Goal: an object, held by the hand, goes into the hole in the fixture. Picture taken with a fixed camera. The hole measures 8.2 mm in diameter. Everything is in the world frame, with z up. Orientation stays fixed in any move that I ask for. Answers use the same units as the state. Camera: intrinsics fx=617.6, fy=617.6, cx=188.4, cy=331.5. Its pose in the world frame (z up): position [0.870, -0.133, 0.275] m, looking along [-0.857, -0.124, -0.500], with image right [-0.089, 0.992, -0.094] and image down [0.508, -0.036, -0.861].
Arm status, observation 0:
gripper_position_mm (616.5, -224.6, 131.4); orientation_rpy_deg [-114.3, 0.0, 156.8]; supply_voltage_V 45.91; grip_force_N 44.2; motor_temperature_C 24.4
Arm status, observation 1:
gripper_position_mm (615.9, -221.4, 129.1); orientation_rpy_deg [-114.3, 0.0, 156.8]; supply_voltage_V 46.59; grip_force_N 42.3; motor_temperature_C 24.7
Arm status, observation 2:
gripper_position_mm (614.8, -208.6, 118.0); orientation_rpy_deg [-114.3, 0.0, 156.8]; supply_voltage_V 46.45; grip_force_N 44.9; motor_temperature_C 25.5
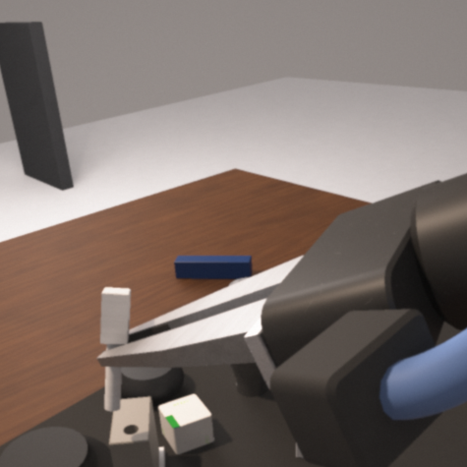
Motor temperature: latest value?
25.5 C
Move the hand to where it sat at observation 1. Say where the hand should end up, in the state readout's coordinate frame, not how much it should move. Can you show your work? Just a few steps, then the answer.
Now at (614.8, -208.6, 118.0)
Move by (1.1, -12.8, 11.1)
x: 614.8 + 1.1 = 615.9
y: -208.6 - 12.8 = -221.4
z: 118.0 + 11.1 = 129.1
So: (615.9, -221.4, 129.1)
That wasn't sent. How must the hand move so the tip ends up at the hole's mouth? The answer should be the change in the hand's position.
(-6.5, 5.6, -19.3)
